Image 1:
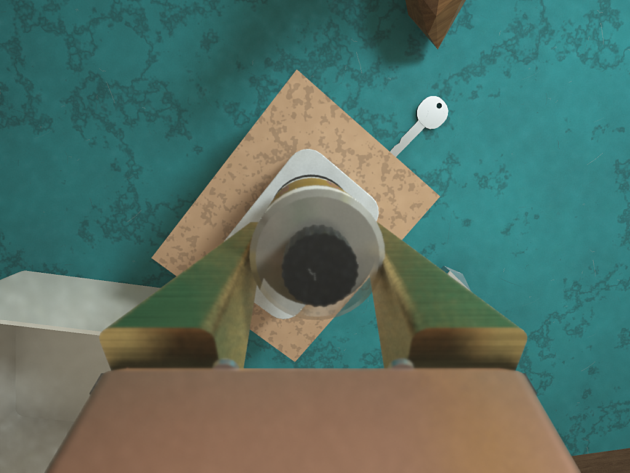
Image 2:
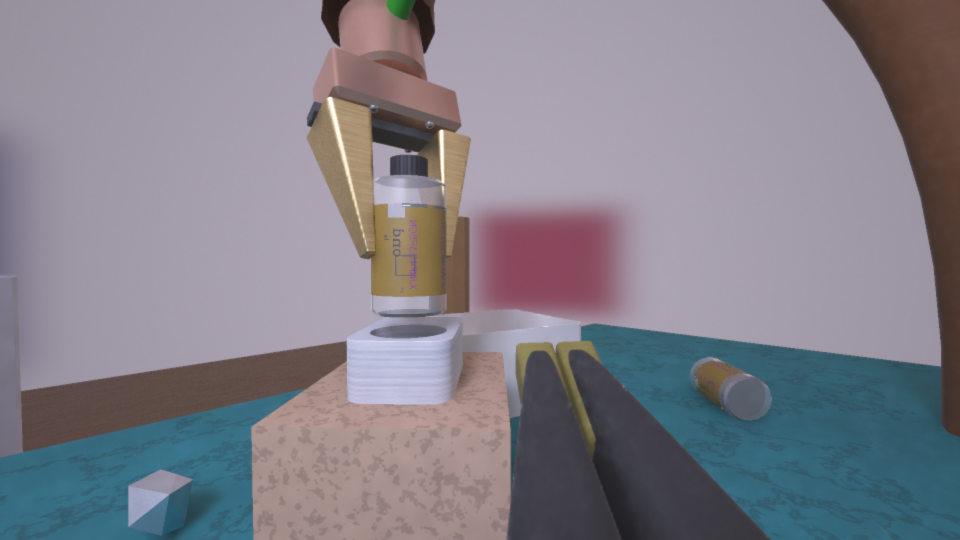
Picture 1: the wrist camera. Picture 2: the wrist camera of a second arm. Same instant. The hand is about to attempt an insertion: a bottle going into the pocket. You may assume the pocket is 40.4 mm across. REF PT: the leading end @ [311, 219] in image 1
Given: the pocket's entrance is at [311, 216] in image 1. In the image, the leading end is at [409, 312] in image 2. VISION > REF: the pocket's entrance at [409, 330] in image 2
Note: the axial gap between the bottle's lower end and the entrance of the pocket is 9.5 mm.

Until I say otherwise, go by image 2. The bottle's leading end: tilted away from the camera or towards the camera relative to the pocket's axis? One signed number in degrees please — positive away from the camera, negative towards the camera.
0
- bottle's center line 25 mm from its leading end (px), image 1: [312, 229]
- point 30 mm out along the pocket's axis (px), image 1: [313, 227]
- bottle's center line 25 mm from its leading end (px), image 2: [409, 265]
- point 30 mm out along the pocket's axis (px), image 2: [408, 274]
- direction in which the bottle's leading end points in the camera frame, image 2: [0.00, 1.00, 0.02]
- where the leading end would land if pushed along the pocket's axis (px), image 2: [409, 330]
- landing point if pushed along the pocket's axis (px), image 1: [310, 216]
